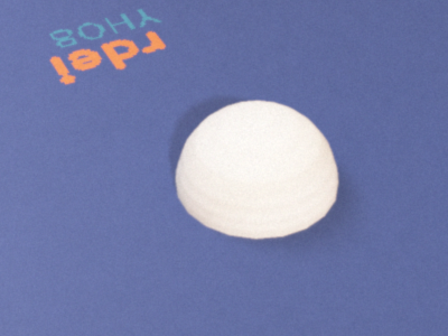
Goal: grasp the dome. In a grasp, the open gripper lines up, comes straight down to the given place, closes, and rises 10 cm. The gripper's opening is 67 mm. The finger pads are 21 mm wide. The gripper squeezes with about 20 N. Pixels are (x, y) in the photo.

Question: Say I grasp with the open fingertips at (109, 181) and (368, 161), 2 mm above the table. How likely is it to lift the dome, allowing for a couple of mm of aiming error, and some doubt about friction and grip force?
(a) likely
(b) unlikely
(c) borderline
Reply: a
